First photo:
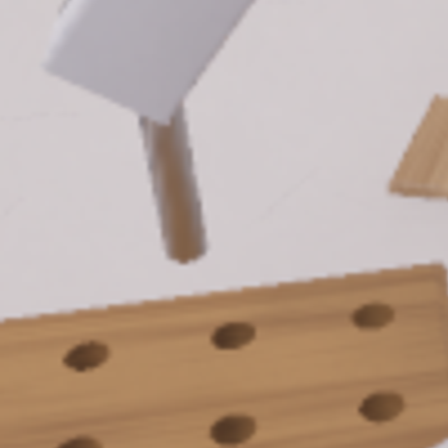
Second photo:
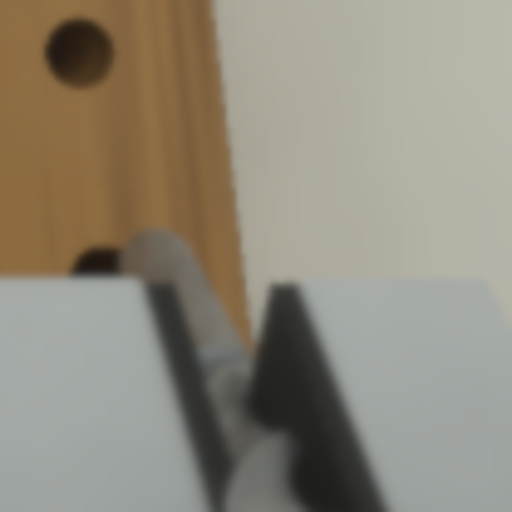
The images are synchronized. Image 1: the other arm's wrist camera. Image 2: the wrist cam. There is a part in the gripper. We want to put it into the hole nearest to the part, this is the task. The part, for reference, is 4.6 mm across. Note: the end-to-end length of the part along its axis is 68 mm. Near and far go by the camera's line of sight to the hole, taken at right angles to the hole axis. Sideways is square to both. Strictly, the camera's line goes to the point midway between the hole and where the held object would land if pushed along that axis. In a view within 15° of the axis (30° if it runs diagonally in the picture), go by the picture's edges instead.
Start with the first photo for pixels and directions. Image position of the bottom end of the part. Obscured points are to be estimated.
[187, 251]

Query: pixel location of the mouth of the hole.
[233, 335]

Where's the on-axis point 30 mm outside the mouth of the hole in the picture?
[188, 125]

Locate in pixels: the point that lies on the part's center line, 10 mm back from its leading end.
[175, 189]

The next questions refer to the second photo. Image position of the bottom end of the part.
[156, 263]

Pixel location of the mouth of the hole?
[104, 281]

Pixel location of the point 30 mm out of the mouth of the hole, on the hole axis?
[232, 366]

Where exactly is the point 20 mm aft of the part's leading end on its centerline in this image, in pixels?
[192, 340]

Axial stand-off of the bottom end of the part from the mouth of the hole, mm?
13 mm

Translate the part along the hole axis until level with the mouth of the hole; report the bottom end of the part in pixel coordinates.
[109, 237]

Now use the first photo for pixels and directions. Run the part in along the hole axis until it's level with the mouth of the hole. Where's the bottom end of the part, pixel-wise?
[206, 335]

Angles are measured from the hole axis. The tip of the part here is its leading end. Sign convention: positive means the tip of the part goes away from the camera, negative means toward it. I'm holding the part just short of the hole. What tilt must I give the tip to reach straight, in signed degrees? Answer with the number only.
-10

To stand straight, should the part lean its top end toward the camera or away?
away

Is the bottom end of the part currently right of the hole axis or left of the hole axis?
left

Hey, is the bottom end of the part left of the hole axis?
yes

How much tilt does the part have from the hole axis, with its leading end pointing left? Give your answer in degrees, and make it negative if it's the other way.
+1
